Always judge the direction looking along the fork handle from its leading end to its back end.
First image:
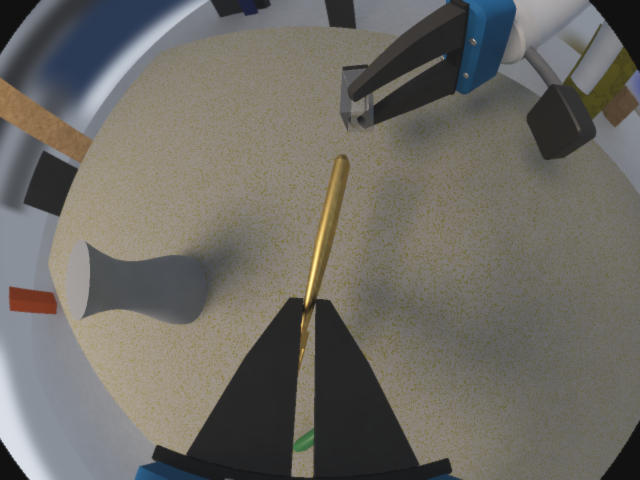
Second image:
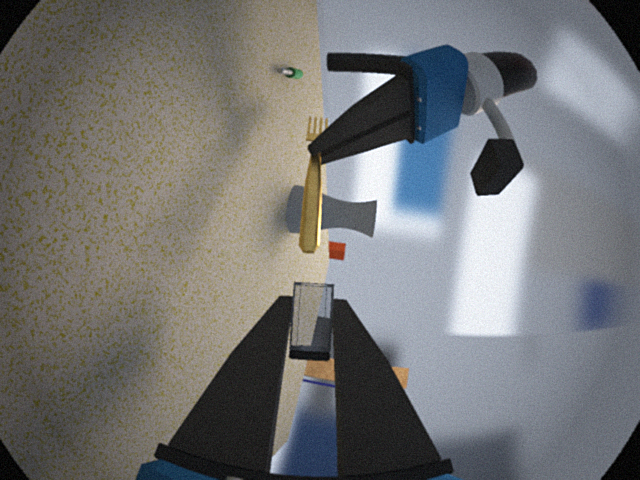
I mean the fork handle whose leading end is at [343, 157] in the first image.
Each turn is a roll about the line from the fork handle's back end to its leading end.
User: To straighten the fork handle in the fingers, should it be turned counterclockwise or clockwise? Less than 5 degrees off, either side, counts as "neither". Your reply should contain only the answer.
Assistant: Counterclockwise

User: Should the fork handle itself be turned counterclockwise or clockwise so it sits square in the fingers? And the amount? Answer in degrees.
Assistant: Counterclockwise, 24 degrees
